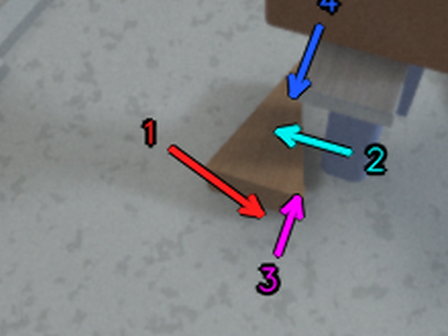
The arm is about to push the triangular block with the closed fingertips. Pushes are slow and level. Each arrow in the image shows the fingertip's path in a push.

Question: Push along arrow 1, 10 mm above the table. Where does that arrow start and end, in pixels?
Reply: From [172, 149] to [260, 213]

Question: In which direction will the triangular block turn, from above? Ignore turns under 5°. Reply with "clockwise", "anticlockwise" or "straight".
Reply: anticlockwise
